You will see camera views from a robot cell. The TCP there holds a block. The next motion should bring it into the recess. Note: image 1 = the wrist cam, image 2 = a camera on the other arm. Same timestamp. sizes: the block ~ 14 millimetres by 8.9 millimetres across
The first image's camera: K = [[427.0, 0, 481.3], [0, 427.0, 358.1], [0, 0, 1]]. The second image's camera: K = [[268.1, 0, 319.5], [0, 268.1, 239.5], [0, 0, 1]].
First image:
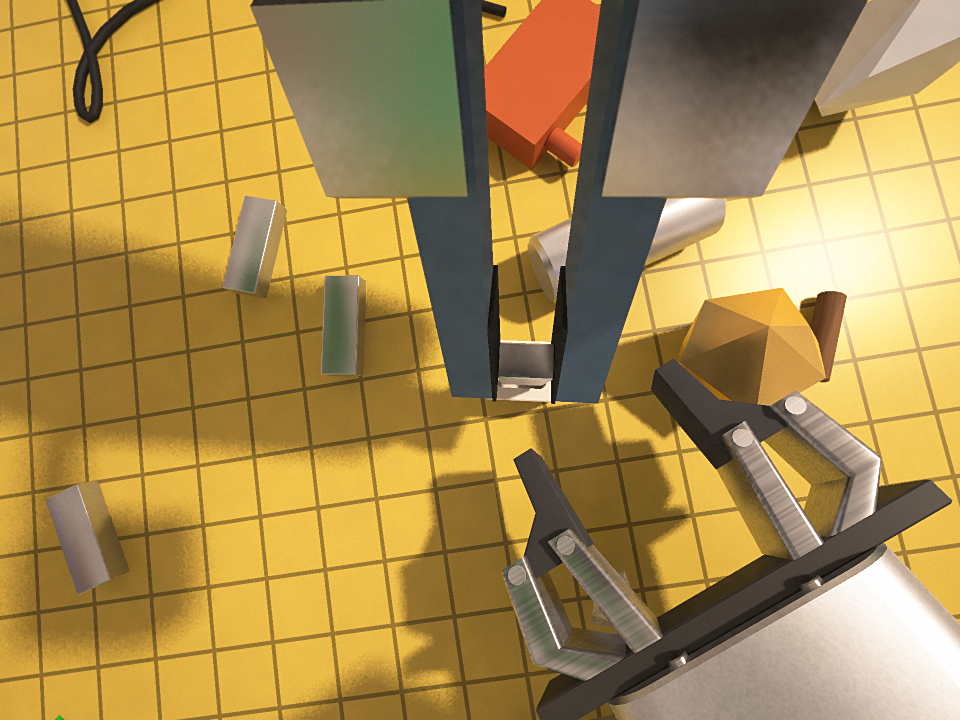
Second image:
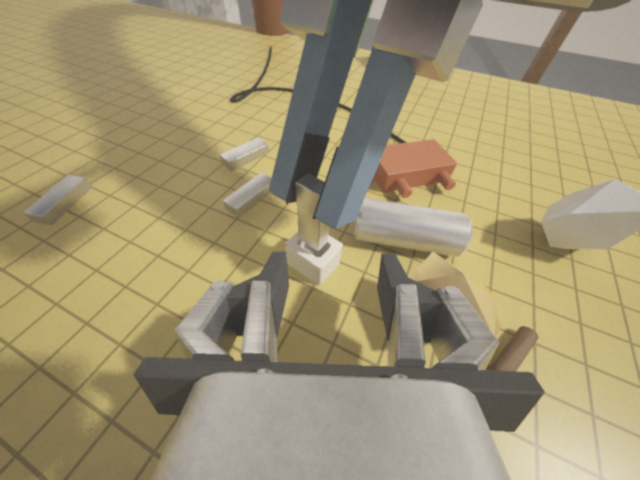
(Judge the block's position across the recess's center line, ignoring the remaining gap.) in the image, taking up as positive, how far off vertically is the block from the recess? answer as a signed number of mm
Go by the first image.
-0.7 mm
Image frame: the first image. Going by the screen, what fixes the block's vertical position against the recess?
Bring it higher
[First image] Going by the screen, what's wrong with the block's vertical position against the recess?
It's low
